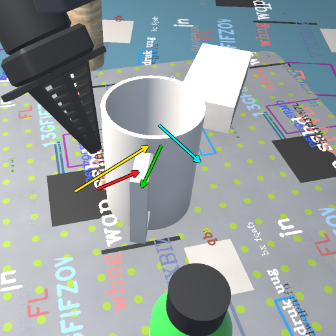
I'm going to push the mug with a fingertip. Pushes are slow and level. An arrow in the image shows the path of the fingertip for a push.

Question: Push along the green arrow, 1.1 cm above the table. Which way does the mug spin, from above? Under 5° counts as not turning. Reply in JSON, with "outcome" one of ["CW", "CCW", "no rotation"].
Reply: {"outcome": "CCW"}
